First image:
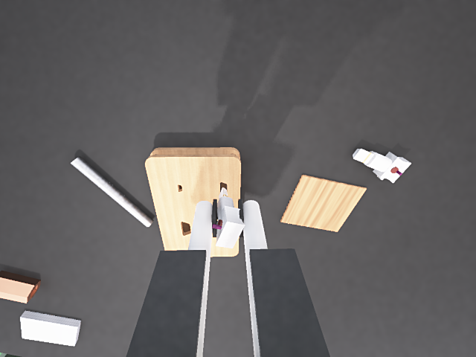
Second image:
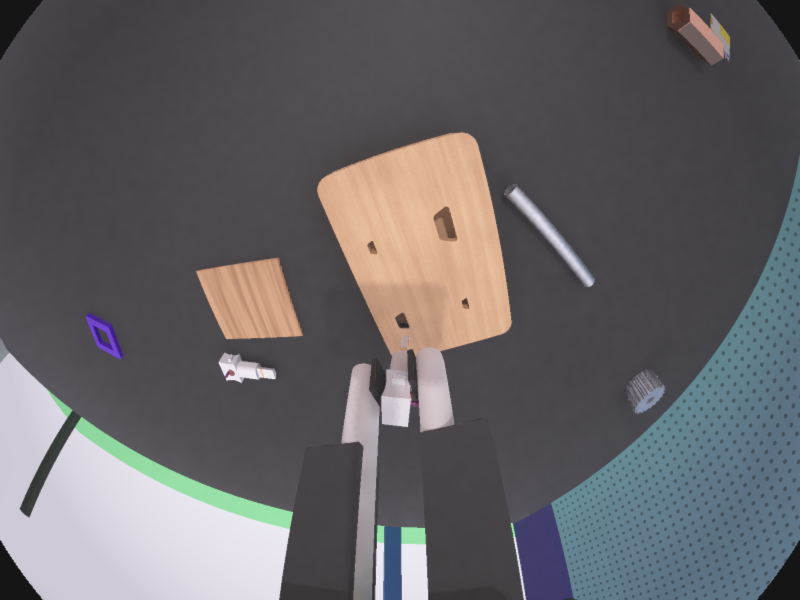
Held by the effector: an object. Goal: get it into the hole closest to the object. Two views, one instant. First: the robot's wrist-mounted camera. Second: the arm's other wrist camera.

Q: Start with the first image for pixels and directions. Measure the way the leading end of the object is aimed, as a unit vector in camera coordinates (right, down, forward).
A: [-0.13, -0.55, 0.83]

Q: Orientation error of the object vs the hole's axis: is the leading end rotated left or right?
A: left

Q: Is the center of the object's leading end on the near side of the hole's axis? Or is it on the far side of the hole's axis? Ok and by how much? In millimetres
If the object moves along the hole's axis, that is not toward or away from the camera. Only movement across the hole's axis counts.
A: 4 mm to the near side

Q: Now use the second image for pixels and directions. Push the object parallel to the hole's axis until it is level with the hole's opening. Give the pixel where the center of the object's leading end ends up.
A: (404, 327)

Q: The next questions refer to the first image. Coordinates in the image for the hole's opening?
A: (223, 188)

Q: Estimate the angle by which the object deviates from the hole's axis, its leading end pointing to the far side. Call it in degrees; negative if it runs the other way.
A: -1

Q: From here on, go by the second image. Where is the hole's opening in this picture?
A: (402, 321)

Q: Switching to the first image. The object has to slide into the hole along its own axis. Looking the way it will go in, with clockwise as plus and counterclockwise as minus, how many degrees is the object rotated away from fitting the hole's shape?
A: +21°

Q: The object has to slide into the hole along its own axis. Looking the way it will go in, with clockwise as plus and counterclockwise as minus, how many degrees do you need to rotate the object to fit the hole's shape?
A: -21°

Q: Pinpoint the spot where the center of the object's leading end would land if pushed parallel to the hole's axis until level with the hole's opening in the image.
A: (223, 183)

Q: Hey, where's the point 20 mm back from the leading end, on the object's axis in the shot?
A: (226, 211)

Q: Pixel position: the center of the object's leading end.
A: (222, 192)

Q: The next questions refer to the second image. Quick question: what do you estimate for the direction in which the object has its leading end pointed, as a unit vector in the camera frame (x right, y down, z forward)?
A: [0.10, -0.54, 0.83]

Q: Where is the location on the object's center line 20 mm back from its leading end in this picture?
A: (400, 373)

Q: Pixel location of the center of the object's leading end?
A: (405, 341)
